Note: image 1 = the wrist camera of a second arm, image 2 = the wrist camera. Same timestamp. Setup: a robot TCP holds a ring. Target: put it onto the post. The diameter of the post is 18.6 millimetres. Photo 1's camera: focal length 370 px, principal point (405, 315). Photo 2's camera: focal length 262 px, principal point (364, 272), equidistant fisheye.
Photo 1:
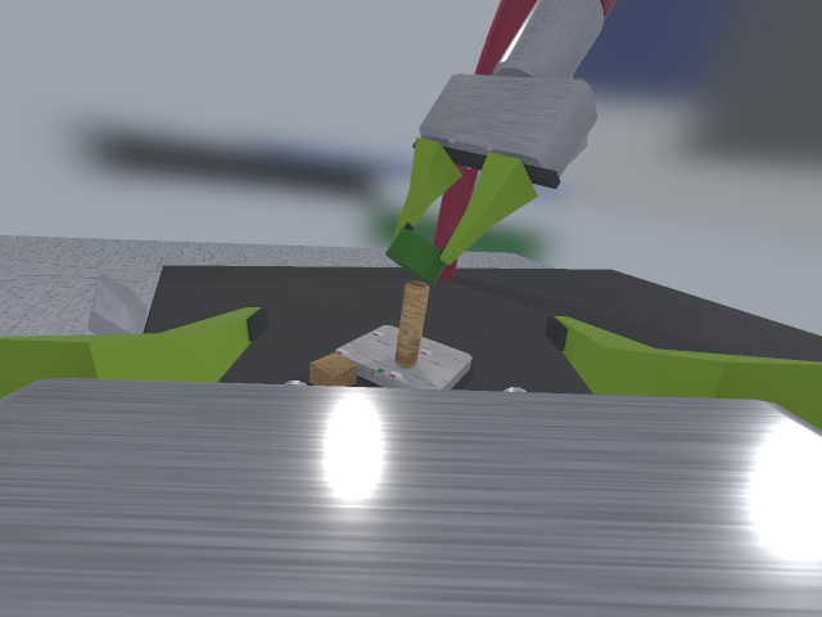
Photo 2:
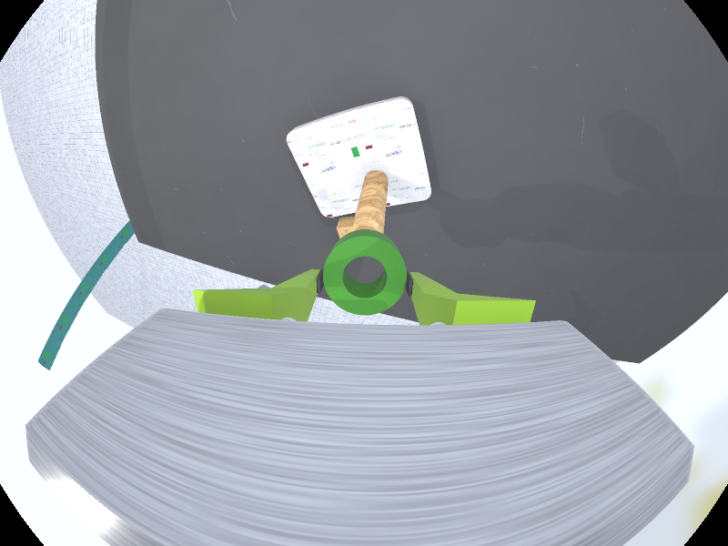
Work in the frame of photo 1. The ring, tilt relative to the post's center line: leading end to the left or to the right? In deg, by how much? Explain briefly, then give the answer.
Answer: Leading end at (409, 269)
20 mm back along its center line: (424, 246)
If it were straight, that would be at (413, 242)
The difference has a component of 11.5 px to the right
At about 1.4 px/mm, that's 11.5 / 1.4 = 8.2 mm
Its back end leans asin(8.2 / 20) = 24° that way, so its leading end points to the left
=> 24° left

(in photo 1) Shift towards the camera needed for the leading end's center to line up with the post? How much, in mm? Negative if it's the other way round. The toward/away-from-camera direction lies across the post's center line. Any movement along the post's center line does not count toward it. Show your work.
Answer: Photo 1: leading end at (409, 269), post at (417, 283)
Photo 2: leading end at (365, 265), post at (366, 235)
Let g be the gap along the axis, d the offset away from photo 1's camera, and s the offset to the right in photo 1
s ≈ -8.1 mm
In photo 1 it looks 9.1 mm out along the axis: 0.96 g + 0.28 d = 9.1
In photo 2 it looks 1.9 mm across the axis (right is positive): -0.78 d + 0.63 s = 1.9
Solving: g = 12.1 mm, d = -9.0 mm
=> -9.0

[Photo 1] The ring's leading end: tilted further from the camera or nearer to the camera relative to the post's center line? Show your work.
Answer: If it were straight, the ring would be seen about 76° from end-on
It's seen about 94° from end-on
Its back end leans 94 - 76 = 18° further from the camera, so its leading end points nearer to the camera
=> Nearer
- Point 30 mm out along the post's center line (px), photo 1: (424, 244)
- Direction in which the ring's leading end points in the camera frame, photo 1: [-0.54, 0.84, 0.04]
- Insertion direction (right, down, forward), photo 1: [-0.14, 0.92, 0.36]
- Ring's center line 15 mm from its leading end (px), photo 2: (364, 273)
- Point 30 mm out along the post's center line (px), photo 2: (360, 274)
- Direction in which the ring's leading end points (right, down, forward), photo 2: [0.01, -0.32, 0.95]
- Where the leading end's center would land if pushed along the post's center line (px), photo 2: (367, 250)
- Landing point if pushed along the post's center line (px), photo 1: (406, 285)
